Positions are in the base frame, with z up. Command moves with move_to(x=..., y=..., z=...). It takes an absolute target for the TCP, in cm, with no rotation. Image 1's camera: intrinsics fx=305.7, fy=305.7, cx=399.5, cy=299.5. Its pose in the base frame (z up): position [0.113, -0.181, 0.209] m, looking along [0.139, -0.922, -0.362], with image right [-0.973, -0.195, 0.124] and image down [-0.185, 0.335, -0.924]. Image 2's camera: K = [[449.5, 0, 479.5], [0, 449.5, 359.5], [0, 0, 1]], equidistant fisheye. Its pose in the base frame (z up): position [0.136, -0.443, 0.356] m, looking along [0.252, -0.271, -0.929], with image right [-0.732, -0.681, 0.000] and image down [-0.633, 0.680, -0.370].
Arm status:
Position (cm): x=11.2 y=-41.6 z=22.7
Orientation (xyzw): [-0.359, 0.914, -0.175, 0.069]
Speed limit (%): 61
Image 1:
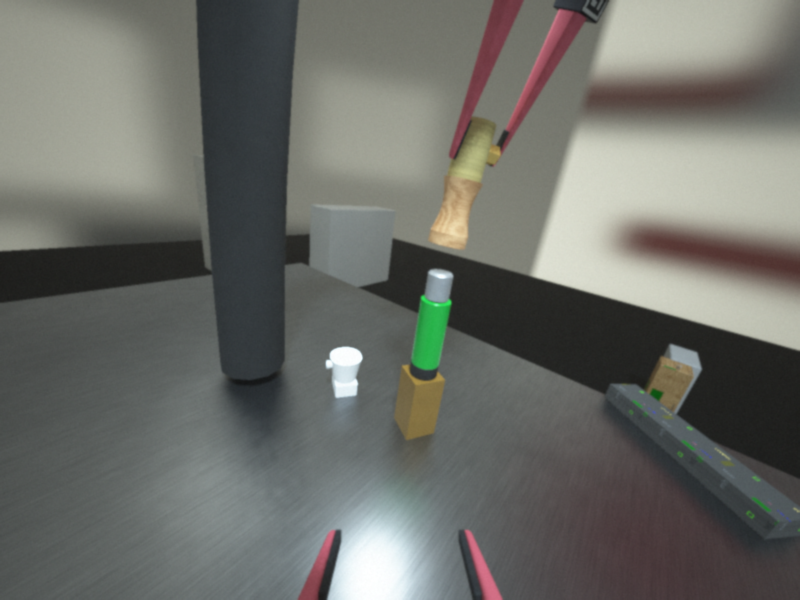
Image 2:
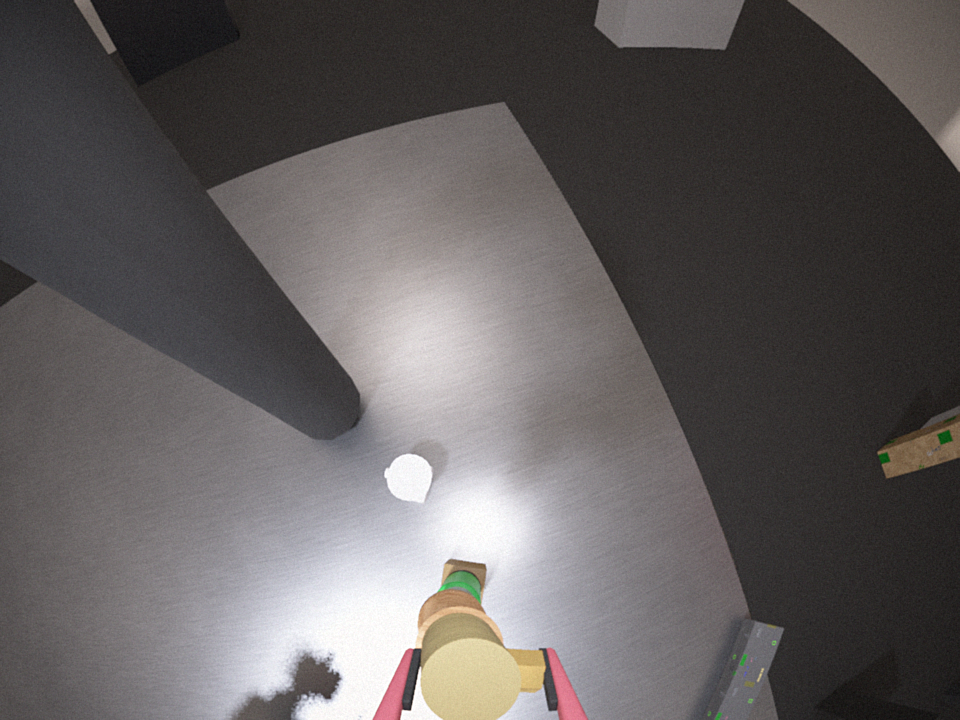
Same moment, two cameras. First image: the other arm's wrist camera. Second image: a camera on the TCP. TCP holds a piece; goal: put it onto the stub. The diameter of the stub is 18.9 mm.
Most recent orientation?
[-0.359, 0.914, -0.175, 0.069]
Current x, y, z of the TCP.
x=11.2 y=-41.6 z=22.7
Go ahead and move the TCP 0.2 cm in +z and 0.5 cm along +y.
move_to(x=11.2, y=-41.1, z=22.9)
